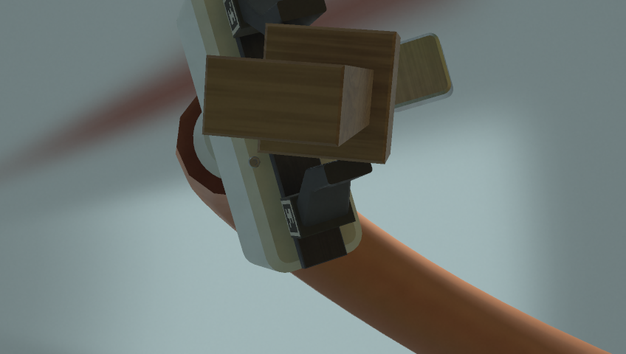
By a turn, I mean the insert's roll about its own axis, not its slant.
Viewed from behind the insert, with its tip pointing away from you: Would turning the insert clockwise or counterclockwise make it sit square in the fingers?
clockwise
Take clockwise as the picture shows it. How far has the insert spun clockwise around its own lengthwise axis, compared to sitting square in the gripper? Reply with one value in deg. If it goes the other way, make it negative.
21
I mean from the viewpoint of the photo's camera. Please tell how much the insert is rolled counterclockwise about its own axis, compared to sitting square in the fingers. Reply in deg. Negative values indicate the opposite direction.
-21
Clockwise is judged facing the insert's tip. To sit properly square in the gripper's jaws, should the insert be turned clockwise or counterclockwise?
counterclockwise
